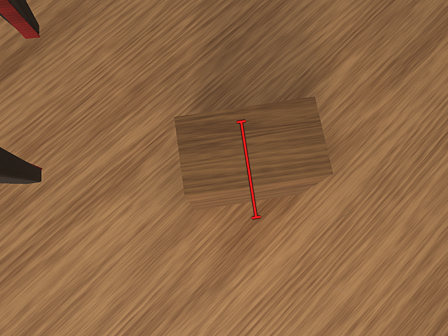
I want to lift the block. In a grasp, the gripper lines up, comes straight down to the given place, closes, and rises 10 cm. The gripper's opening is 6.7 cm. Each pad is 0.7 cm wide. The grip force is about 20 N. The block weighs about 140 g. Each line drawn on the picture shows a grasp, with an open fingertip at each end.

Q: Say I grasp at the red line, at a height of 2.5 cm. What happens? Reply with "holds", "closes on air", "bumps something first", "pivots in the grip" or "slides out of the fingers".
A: holds
